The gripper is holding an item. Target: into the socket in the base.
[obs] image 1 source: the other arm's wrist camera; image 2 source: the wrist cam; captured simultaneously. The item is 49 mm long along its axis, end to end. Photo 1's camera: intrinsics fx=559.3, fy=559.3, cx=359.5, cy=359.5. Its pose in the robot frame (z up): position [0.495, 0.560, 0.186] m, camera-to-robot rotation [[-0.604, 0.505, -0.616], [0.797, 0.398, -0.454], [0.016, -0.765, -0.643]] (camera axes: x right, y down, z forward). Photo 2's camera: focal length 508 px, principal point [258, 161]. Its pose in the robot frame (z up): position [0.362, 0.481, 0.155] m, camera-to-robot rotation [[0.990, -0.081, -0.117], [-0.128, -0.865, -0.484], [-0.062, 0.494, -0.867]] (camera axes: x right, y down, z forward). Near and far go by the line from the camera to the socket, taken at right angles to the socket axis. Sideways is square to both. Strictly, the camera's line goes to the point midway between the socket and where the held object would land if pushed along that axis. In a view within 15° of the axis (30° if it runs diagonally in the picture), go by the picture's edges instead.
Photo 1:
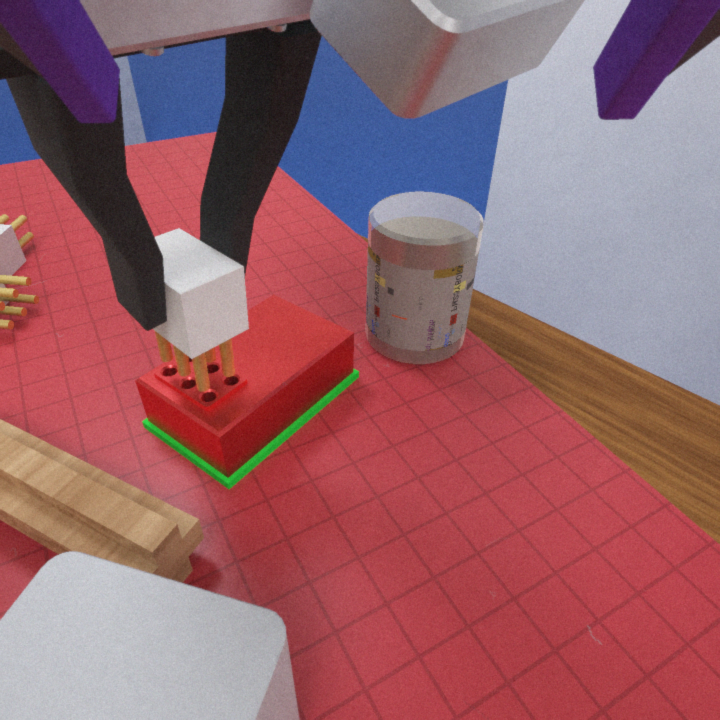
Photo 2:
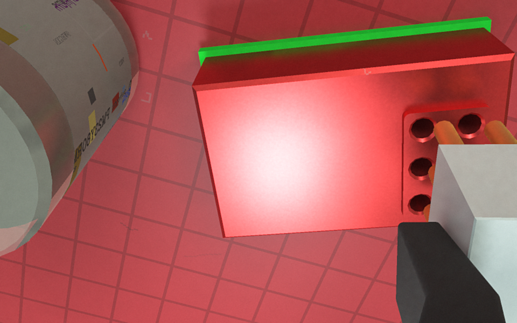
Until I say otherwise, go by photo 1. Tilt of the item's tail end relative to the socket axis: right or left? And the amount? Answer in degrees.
right, 2.4°

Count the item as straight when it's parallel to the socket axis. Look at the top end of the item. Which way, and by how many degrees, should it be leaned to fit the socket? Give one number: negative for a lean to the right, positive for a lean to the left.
+2.4°

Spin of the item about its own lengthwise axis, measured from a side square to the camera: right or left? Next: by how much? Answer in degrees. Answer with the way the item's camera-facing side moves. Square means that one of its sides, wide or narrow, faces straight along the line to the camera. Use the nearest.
right, 30.1°

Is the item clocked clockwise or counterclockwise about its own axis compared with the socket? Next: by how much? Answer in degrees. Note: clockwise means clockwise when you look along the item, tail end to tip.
clockwise, 4.6°

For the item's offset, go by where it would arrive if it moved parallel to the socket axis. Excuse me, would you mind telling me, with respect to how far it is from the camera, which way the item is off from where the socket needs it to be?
Too near the camera

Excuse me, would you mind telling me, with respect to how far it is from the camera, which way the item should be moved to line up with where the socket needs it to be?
Farther from the camera
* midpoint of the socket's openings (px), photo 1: [200, 375]
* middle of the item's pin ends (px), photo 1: [197, 365]
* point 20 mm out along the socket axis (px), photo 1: [191, 336]
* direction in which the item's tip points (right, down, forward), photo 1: [-0.06, 0.77, 0.64]
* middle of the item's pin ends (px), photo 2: [461, 172]
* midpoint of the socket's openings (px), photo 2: [444, 167]
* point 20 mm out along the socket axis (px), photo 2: [465, 209]
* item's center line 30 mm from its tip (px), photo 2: [499, 243]
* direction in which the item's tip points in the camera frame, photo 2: [0.09, -0.47, 0.88]
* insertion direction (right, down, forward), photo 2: [0.06, -0.49, 0.87]
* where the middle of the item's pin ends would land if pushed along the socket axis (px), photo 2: [453, 156]
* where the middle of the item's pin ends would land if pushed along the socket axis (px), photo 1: [201, 380]

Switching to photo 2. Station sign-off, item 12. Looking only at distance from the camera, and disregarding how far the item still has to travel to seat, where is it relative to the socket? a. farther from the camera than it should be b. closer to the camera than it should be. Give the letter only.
b

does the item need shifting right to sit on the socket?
no

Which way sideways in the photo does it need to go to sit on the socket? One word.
left
